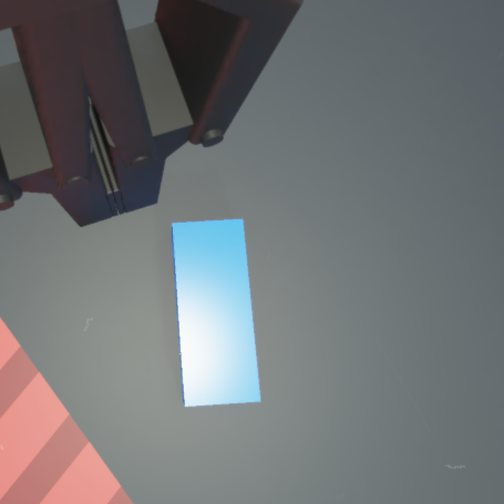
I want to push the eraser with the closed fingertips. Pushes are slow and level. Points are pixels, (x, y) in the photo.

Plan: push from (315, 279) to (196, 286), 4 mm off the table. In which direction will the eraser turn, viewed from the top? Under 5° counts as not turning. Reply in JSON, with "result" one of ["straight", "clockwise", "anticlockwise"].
{"result": "anticlockwise"}
